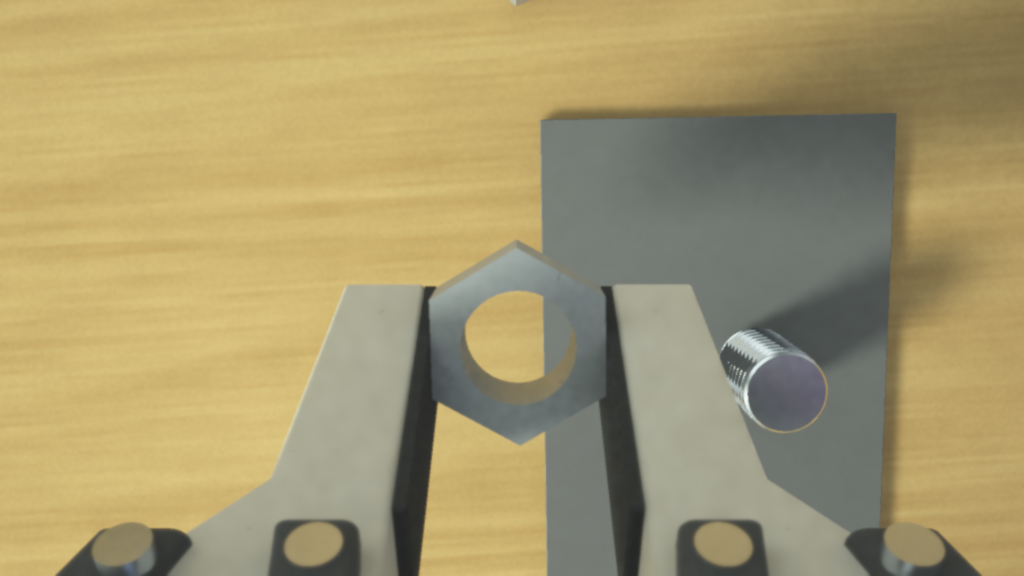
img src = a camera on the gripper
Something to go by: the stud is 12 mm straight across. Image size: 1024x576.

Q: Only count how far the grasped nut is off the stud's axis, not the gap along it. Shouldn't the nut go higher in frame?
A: No
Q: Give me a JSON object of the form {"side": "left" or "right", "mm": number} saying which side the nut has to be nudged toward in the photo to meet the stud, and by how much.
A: {"side": "right", "mm": 37.0}
